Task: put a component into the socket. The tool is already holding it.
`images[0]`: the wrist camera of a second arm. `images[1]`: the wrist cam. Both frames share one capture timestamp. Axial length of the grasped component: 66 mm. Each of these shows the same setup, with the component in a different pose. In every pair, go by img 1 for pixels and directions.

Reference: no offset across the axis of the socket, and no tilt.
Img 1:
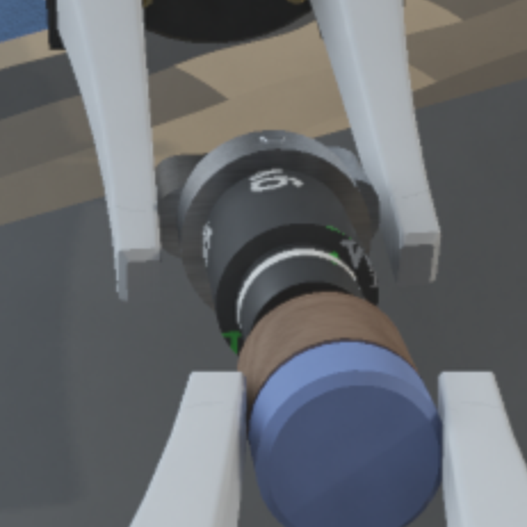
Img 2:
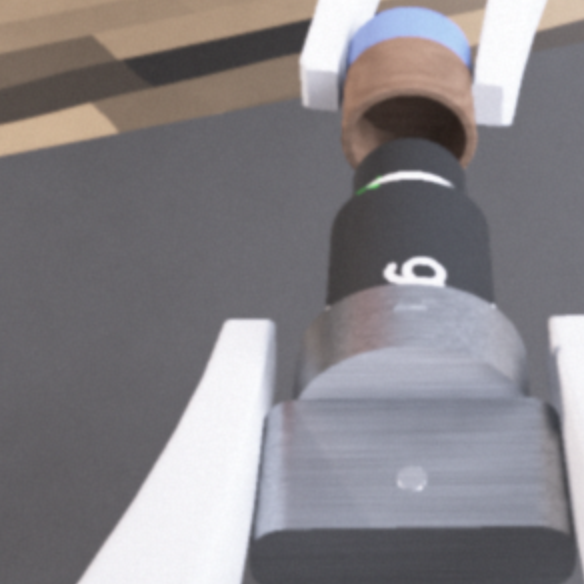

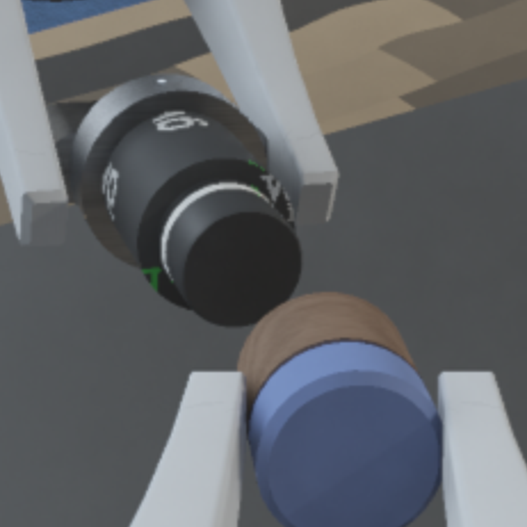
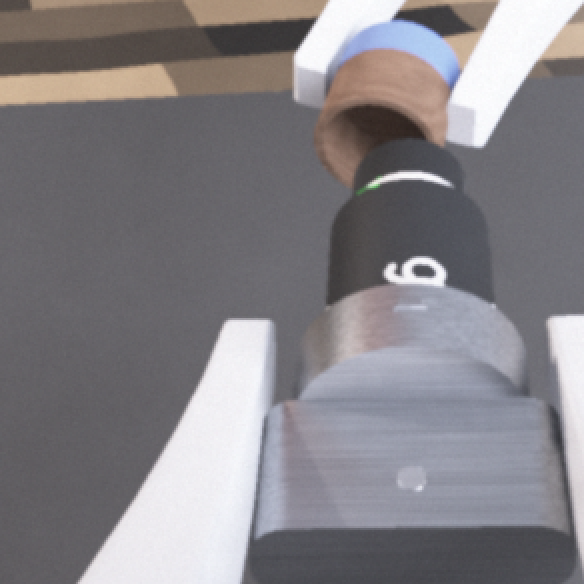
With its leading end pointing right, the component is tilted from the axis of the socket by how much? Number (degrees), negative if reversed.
10
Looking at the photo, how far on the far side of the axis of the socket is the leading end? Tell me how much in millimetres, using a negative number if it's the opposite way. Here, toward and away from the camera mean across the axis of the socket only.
-9.8
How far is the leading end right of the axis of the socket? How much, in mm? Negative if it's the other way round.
-5.8

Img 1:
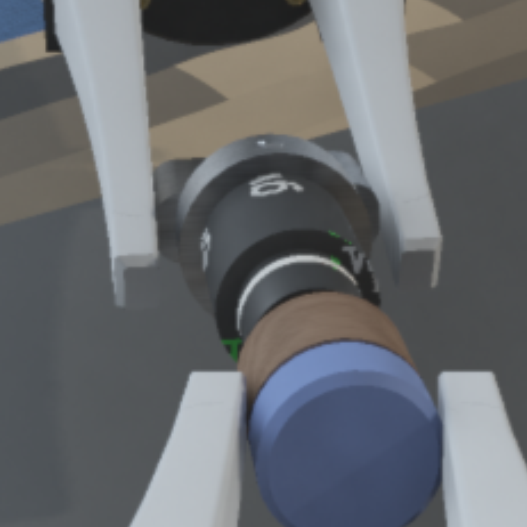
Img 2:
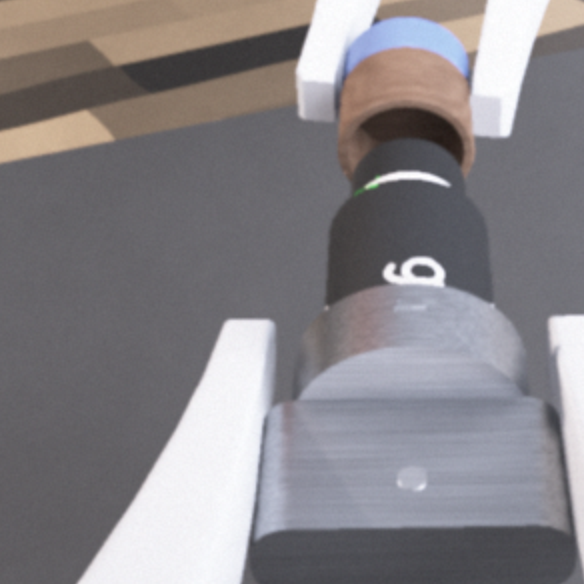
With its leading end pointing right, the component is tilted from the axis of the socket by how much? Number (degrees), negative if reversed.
0
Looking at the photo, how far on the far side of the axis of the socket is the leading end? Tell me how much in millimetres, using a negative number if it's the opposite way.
-0.3
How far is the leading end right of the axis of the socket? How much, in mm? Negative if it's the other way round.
-0.1

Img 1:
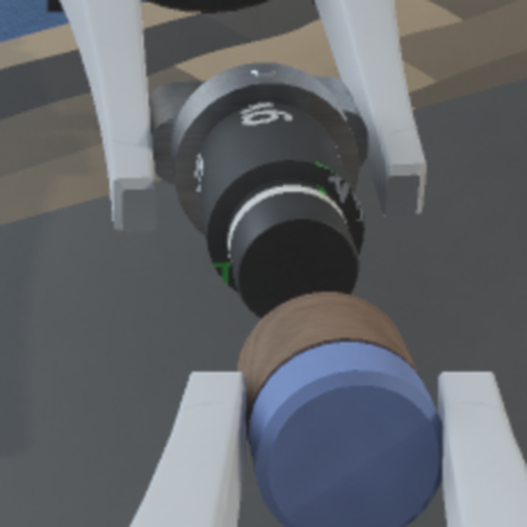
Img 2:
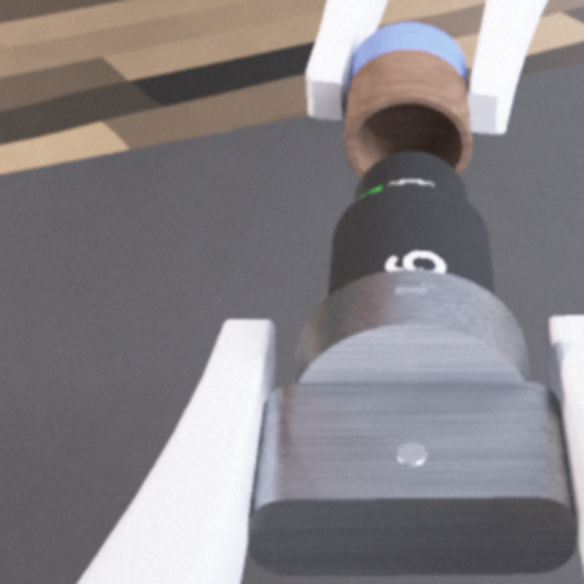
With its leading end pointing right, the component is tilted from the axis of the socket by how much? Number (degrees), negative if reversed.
-2
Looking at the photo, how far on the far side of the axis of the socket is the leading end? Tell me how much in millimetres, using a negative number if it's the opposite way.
-5.2

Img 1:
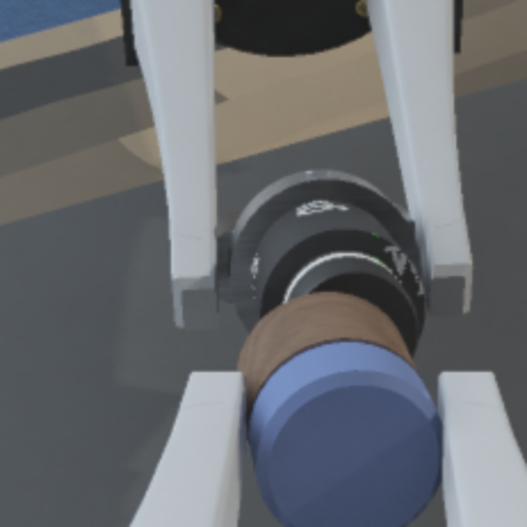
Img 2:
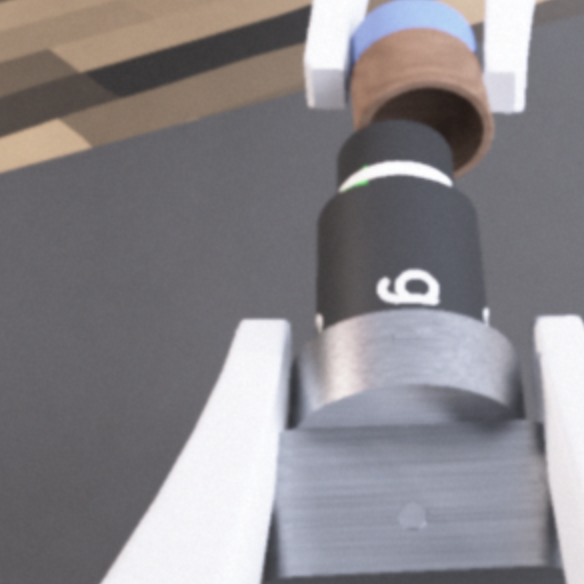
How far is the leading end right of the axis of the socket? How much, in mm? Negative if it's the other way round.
5.6
